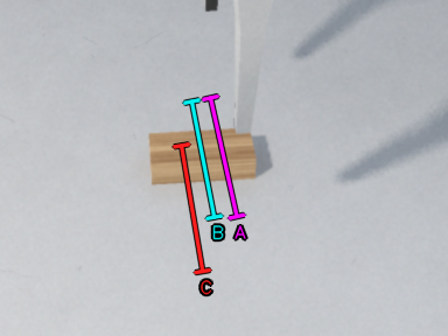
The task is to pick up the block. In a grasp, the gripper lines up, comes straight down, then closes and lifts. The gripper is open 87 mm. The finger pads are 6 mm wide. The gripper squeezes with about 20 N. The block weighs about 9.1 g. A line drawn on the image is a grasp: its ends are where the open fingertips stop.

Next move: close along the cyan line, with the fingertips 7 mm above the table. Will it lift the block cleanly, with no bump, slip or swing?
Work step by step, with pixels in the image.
Open fingertips: [191, 101] and [214, 217]
Way in: clear.
The fingers overlap it by 6 mm from their tips.
Width at the pads: 23 mm
Once gripped, the pads press on it head-on.
Weight: about 9.1 g
Center of mass: [201, 155], 1 mm horizontally from the middle of where it's gripped
The pads can hold that.
Answer: Yes
